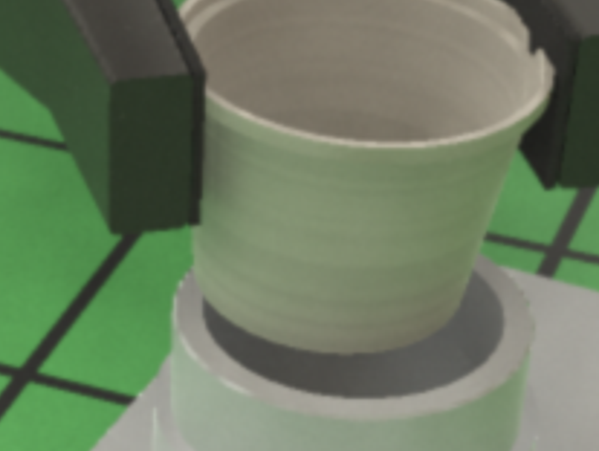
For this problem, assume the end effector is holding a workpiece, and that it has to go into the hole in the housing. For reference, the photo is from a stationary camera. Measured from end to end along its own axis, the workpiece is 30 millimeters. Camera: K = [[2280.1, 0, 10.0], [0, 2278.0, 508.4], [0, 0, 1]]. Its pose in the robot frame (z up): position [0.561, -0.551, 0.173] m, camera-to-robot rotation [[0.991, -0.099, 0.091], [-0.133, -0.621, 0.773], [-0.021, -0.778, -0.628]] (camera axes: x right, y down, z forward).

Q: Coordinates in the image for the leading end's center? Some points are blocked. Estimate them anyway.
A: (327, 274)
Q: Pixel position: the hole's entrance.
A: (352, 310)
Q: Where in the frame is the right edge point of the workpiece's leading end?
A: (462, 289)
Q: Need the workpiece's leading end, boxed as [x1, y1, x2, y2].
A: [194, 202, 462, 353]
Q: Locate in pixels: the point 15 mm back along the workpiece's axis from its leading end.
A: (343, 164)
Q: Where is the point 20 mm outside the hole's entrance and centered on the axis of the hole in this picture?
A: (365, 160)
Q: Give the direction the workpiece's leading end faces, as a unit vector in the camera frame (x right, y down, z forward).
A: [-0.03, 0.76, 0.64]
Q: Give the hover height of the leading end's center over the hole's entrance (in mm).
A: 1
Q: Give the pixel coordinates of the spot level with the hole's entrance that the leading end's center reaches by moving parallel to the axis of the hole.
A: (327, 282)
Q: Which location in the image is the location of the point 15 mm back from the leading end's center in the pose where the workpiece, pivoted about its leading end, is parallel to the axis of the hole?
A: (336, 163)
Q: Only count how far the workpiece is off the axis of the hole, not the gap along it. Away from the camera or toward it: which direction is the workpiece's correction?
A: Toward the camera.
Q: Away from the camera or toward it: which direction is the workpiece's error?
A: Away from the camera.
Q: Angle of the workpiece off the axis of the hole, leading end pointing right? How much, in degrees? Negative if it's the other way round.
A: -3
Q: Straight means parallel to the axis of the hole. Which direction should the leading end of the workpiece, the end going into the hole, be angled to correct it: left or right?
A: right
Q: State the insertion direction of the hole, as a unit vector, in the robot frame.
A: [0.00, 0.00, -1.00]
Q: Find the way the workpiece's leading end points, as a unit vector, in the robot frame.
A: [-0.05, 0.03, -1.00]
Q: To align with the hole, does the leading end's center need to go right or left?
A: right
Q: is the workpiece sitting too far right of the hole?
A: no
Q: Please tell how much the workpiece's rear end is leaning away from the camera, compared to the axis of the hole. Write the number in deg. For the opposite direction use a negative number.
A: -1
